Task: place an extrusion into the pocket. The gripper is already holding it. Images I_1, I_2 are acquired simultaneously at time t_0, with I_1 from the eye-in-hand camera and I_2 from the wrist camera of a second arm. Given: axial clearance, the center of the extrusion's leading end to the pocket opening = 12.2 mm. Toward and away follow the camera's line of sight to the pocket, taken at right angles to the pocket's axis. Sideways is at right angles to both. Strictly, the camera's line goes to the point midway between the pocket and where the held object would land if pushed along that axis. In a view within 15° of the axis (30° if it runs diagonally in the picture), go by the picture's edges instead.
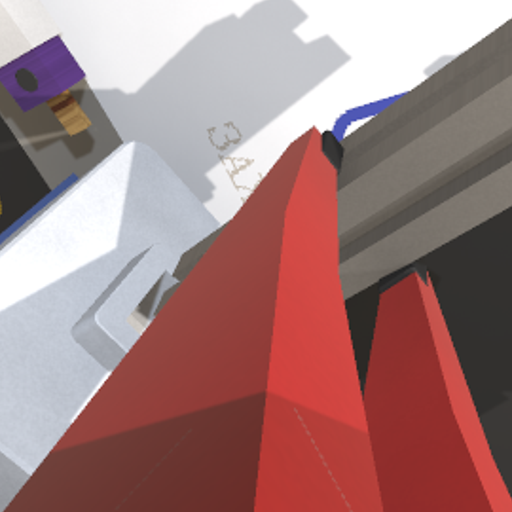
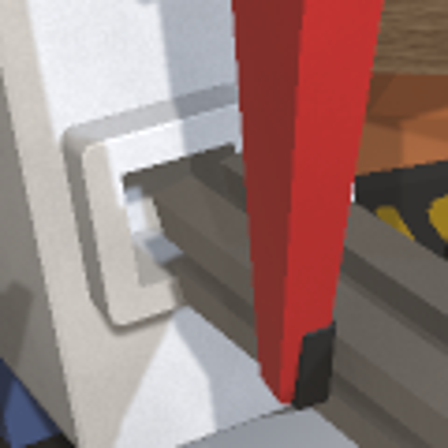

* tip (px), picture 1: (202, 310)
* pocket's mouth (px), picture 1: (177, 324)
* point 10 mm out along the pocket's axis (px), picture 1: (204, 308)
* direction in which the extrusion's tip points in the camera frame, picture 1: [-0.76, 0.40, 0.52]
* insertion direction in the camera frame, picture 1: [-0.78, 0.38, 0.50]
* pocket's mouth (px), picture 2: (186, 216)
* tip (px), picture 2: (221, 223)
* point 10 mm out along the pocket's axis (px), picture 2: (212, 238)
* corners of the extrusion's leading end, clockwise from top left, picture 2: (151, 195), (259, 141), (286, 249), (185, 302)
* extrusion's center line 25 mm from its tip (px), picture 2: (300, 281)
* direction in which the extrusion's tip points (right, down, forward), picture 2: [-0.53, -0.52, 0.67]
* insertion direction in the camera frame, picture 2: [-0.50, -0.54, 0.68]
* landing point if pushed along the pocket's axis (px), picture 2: (189, 197)
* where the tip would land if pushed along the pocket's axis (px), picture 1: (168, 329)
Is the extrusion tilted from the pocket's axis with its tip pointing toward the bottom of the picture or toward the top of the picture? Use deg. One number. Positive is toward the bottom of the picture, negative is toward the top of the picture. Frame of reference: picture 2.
2
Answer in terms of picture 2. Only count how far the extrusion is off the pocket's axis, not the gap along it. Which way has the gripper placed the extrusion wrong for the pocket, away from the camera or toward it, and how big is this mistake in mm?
Toward the camera, 1.8 mm.
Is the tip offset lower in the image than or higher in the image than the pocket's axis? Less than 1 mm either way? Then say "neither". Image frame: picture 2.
higher
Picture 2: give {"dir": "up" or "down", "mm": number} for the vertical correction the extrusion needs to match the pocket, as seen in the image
{"dir": "down", "mm": 2.7}
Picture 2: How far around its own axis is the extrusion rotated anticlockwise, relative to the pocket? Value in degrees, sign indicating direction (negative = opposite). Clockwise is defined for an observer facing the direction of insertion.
9
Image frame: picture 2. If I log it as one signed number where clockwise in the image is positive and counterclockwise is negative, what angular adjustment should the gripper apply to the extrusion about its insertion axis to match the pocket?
9°
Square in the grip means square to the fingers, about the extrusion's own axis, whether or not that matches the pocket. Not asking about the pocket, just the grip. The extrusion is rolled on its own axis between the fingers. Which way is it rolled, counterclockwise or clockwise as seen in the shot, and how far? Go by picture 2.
Counterclockwise, 9°
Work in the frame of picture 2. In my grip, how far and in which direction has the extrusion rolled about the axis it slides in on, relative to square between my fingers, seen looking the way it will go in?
9° counterclockwise
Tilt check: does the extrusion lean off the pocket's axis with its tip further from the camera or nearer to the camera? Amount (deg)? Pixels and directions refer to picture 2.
1 deg nearer
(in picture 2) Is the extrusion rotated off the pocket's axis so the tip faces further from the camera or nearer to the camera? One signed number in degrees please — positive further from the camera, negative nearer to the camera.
-1
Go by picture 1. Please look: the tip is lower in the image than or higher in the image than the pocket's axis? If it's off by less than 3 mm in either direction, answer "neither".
neither
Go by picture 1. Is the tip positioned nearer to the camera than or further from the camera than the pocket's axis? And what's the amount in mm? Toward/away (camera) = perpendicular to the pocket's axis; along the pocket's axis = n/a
3.3 mm nearer
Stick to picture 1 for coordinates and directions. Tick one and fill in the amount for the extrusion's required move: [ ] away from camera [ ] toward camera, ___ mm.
Away from camera, 3.3 mm
